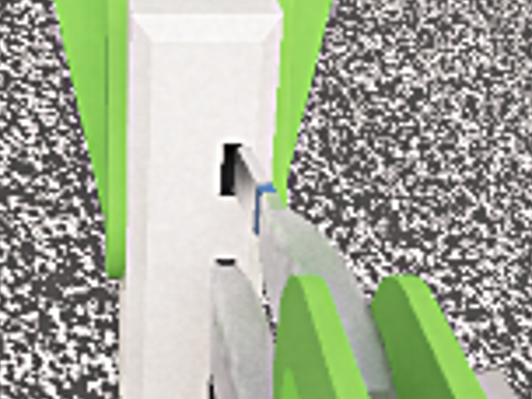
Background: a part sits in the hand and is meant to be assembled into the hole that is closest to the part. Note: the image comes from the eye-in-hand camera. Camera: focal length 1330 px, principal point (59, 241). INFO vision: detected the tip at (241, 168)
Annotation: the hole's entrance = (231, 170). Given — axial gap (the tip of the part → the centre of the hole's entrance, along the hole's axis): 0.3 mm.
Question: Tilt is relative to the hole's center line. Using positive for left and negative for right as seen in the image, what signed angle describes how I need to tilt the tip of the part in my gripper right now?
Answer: -6°
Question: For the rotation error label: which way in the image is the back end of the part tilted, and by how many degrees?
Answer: Right, 6°
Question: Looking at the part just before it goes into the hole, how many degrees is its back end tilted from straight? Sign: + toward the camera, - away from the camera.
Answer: -3°
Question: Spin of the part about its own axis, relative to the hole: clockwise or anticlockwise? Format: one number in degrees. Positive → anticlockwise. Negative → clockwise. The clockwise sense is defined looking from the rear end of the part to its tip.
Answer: -1
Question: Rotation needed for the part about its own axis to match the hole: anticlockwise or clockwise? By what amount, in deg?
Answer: Anticlockwise, 1°
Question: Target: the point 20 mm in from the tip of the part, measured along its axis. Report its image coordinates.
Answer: (287, 252)
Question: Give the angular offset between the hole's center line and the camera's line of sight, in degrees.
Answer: 25°
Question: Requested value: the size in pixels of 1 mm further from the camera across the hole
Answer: 7.8
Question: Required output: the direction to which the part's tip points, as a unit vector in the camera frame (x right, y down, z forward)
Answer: [-0.11, -0.48, 0.87]
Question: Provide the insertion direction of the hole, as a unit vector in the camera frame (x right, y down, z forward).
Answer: [0.00, -0.46, 0.89]
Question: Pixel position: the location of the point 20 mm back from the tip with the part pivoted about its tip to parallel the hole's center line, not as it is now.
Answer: (265, 249)
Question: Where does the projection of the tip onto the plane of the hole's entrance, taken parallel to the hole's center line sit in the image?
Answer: (241, 167)
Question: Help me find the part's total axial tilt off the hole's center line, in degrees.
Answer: 7°
